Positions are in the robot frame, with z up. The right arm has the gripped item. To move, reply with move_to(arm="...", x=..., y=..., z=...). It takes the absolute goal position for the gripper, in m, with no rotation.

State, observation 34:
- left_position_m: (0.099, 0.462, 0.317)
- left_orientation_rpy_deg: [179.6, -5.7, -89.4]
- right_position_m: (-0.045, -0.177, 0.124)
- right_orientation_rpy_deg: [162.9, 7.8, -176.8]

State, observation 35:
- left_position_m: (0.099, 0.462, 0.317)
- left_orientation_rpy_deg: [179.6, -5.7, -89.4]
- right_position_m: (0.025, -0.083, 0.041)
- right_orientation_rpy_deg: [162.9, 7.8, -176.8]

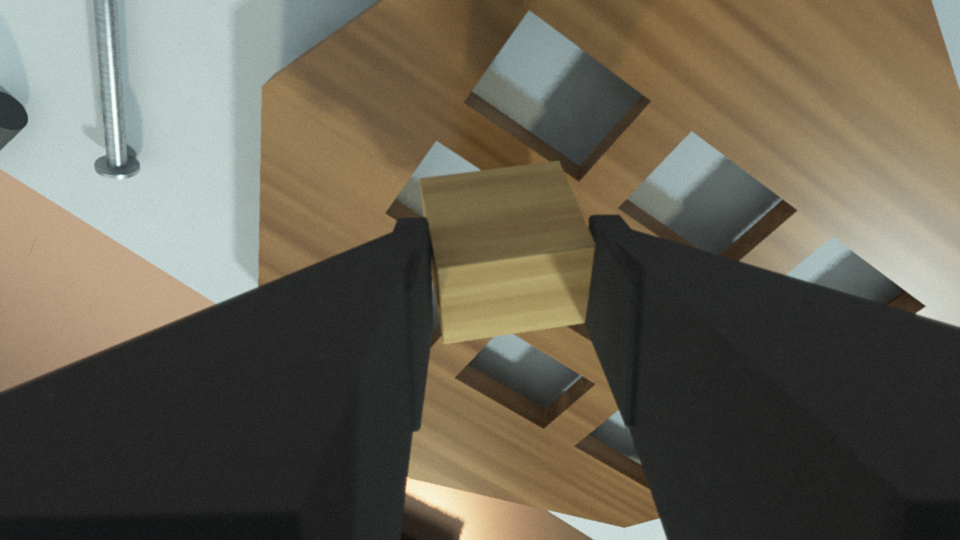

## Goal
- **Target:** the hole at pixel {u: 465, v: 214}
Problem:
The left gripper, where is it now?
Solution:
(0.099, 0.462, 0.317)
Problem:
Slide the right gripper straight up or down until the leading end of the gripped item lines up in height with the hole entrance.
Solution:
move_to(arm="right", x=0.025, y=-0.083, z=0.029)
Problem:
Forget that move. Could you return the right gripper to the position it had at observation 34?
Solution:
move_to(arm="right", x=-0.045, y=-0.177, z=0.124)
